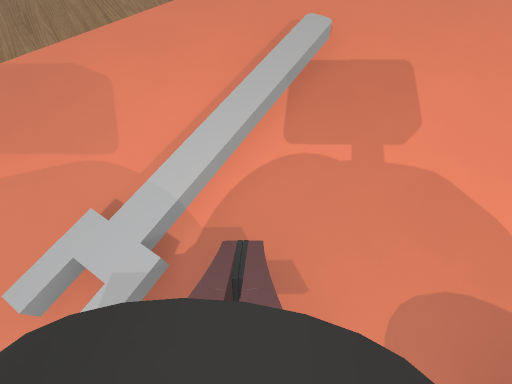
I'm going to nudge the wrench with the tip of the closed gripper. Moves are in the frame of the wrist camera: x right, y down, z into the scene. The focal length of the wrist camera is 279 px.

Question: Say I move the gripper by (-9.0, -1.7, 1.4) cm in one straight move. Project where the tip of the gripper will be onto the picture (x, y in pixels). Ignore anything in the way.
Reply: (53, 207)

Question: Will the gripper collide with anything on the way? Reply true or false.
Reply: true

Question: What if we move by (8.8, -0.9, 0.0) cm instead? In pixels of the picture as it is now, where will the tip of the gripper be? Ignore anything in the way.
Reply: (453, 228)

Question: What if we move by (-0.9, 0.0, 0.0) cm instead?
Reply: (222, 250)
